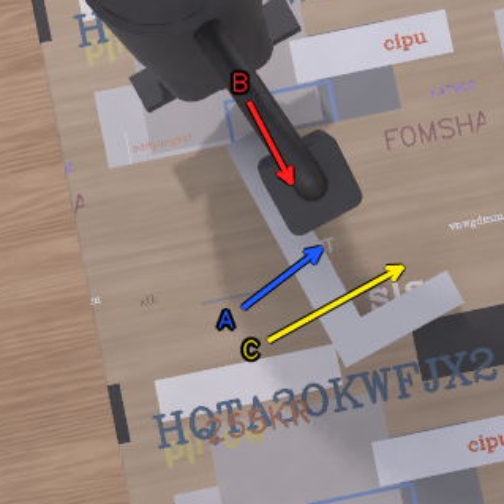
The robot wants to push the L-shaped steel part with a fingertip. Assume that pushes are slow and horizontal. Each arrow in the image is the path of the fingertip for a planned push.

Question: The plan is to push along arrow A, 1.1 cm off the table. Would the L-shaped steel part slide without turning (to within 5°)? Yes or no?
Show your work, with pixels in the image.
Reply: The push goes from (244, 306) to (319, 249).
In the image, it goes mostly right.
The center of mass is at (333, 266).
The push's line passes above the center of mass.
Pushing right, above the center of mass, turns it clockwise.
Answer: No
